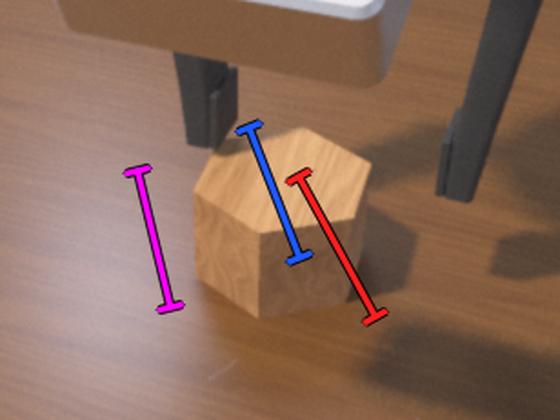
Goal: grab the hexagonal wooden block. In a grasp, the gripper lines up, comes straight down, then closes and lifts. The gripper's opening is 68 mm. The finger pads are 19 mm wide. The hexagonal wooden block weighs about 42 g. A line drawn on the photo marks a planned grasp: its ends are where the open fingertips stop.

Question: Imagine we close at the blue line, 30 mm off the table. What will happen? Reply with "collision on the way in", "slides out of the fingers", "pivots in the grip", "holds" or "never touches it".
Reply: holds
